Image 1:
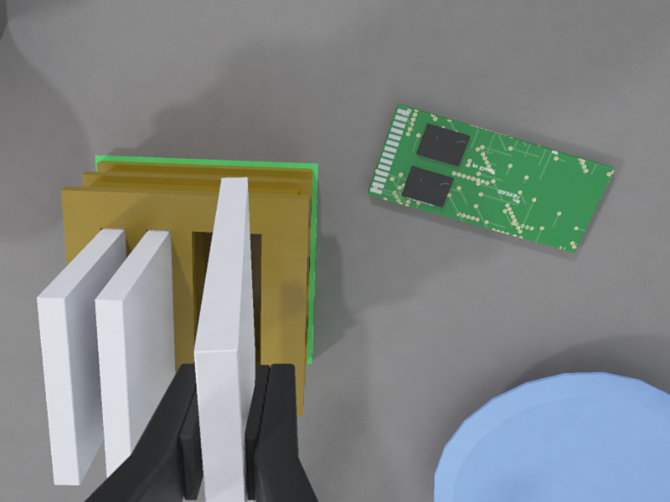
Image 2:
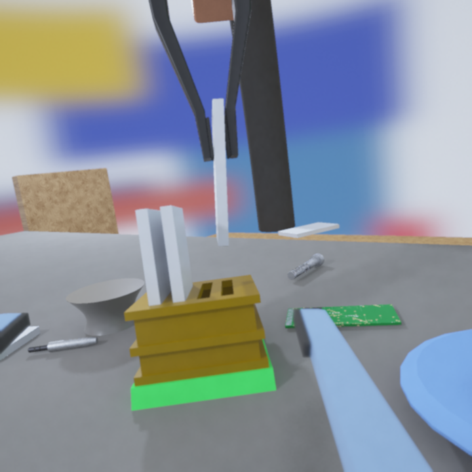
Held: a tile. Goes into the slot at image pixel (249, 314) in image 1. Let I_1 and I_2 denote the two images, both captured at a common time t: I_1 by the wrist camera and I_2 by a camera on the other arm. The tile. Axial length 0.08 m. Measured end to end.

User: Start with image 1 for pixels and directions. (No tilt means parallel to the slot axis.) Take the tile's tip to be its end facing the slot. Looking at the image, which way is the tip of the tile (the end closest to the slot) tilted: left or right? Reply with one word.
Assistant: left
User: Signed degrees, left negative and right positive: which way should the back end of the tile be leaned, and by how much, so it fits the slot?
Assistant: -6°
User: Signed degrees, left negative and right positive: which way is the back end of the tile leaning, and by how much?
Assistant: +6°
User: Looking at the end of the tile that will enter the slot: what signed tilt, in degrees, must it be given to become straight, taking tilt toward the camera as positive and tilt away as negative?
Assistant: -2°
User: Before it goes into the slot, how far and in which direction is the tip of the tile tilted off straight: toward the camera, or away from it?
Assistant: 2° toward the camera
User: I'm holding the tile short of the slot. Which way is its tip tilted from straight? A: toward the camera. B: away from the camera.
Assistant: A
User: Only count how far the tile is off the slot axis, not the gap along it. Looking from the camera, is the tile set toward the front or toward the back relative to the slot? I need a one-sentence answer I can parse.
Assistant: It is set toward the front.
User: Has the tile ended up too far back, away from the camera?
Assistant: No
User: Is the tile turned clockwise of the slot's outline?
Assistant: No.
